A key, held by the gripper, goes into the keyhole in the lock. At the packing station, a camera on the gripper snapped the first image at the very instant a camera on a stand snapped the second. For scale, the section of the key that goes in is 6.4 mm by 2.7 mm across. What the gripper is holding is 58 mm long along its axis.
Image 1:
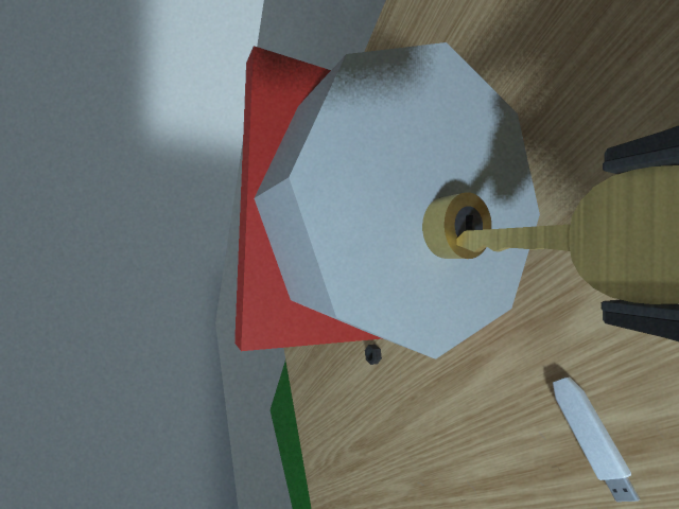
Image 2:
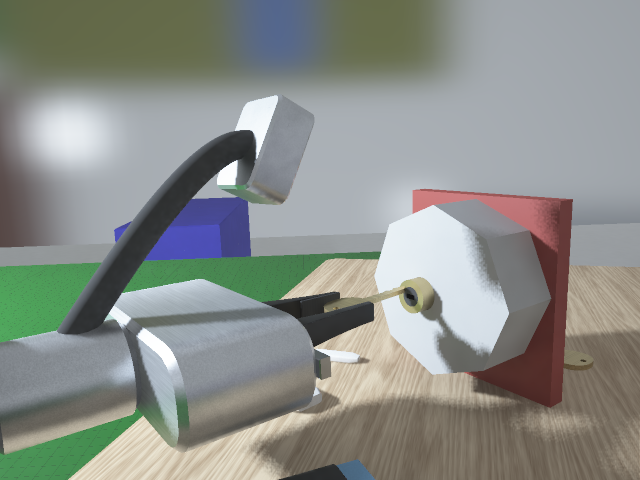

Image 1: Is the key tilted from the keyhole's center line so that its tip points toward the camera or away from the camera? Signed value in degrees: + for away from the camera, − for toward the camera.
-3
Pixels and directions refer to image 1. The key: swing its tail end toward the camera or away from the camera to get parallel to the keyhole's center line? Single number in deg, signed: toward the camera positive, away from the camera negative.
3
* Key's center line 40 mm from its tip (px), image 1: (613,237)
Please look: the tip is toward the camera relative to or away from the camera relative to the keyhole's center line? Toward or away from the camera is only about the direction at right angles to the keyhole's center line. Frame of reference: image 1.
Toward
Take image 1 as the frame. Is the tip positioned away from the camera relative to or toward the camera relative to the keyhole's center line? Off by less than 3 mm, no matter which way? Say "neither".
Toward
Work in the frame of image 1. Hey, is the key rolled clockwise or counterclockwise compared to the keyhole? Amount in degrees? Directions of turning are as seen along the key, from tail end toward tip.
Counterclockwise, 2°
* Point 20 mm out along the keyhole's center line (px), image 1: (528,220)
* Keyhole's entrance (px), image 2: (410,296)
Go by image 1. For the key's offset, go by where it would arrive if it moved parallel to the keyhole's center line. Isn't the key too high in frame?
No
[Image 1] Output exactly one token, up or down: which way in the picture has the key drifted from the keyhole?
down
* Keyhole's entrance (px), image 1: (469,225)
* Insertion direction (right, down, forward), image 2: [0.81, -0.14, 0.57]
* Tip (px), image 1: (459,242)
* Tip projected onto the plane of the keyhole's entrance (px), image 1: (459,242)
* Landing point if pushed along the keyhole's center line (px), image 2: (404,288)
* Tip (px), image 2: (404,288)
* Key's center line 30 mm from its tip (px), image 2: (367,300)
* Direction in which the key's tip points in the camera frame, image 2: [0.81, -0.19, 0.56]
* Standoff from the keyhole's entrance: 0.2 mm
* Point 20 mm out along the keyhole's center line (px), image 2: (386,303)
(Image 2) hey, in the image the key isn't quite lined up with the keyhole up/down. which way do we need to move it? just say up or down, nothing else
down
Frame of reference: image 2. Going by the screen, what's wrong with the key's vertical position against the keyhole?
It's high
